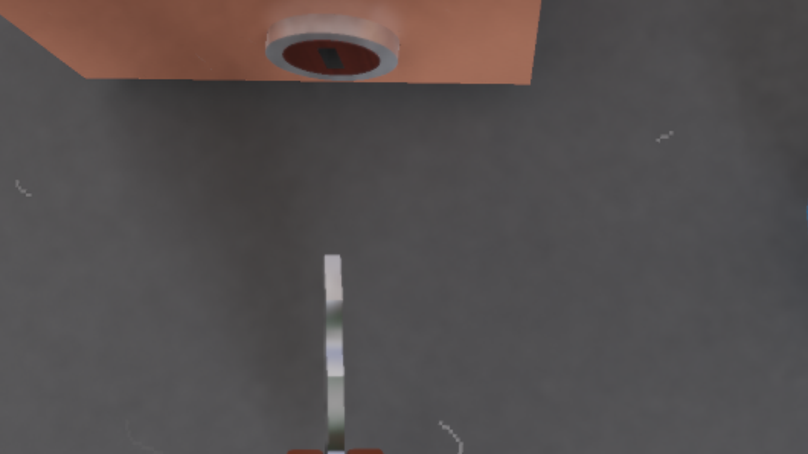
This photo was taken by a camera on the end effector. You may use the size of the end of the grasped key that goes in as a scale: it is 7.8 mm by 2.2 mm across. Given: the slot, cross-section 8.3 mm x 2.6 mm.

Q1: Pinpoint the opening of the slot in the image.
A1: [331, 58]
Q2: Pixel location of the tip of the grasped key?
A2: [331, 256]
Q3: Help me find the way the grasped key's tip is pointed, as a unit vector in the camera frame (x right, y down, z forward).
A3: [-0.01, -1.00, 0.08]
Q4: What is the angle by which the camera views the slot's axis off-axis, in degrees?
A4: 70 degrees
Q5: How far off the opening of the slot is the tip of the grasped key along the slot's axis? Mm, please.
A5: 28 mm
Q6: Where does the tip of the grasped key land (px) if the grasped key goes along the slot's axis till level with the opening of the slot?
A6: [350, 57]
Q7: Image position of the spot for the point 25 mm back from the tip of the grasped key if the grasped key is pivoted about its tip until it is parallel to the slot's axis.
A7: [313, 438]
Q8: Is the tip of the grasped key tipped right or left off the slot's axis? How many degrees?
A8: left, 6 degrees
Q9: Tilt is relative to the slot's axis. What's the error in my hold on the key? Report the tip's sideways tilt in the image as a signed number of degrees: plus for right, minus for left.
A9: -6°
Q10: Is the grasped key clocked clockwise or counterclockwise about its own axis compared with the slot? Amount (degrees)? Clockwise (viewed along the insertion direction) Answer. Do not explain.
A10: clockwise, 15 degrees
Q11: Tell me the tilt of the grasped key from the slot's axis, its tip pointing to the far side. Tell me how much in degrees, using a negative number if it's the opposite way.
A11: 1
